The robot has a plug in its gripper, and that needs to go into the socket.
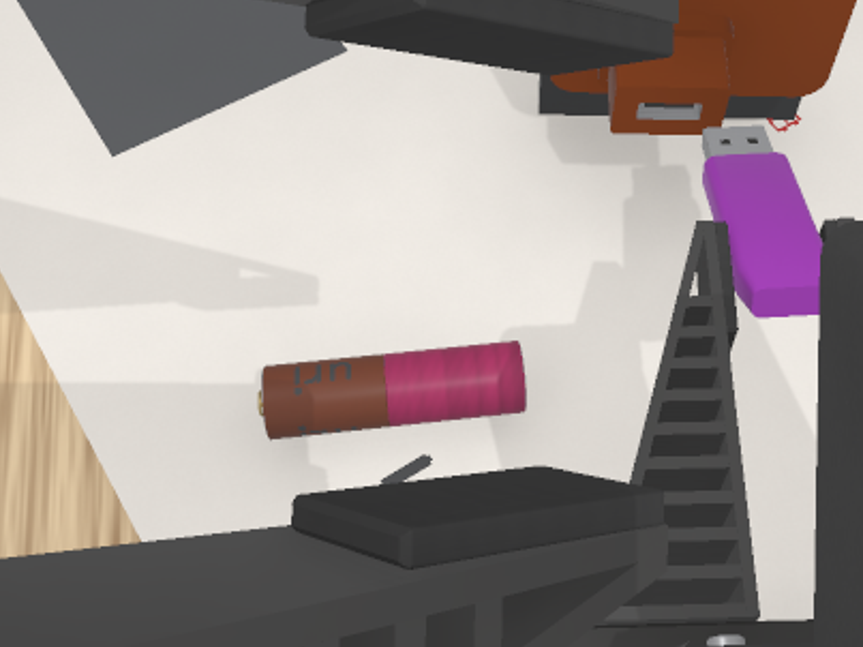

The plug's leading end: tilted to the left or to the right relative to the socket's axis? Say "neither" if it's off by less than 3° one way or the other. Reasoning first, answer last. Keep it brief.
Leading end at (732,135)
50 mm back along its center line: (790,298)
If it were straight, that would be at (760,364)
The difference has a component of 33.8 px to the right
At about 6.01 px/mm, that's 33.8 / 6.01 = 5.6 mm
Its tail end leans asin(5.6 / 50) = 6° that way, so its leading end points to the left
So: left
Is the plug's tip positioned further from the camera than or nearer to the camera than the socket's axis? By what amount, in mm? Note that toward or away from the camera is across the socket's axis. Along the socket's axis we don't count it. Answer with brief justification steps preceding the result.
Leading end at (732,135), socket at (669,111)
Gap along the axis ≈ 4.8 mm
Pushed straight in, it lands at (730,116)
Its miss has a component of 12.1 px further from the camera
Scale that way ≈ 3.16 px/mm
Offset = 12.1 / 3.16 = 3.8 mm
So: 3.8 mm further
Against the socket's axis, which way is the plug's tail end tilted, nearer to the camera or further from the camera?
nearer
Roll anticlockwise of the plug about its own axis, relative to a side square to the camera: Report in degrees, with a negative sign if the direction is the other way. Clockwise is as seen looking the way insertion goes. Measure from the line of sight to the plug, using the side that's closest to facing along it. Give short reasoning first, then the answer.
Across its leading end, its midline runs from (702,137) to (762,134)
Square to the camera, that would run from (703,146) to (761,125)
So it's rolled about 21° clockwise
So: -21
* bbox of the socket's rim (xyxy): [636, 102, 702, 120]
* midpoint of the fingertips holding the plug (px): (769,236)
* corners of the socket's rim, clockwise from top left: (638,102), (702,104), (699,120), (636,119)
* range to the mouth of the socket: 24.3 cm
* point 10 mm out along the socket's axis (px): (672,152)
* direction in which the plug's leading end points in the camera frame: [-0.08, -0.60, 0.80]
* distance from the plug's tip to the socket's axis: 12.3 mm
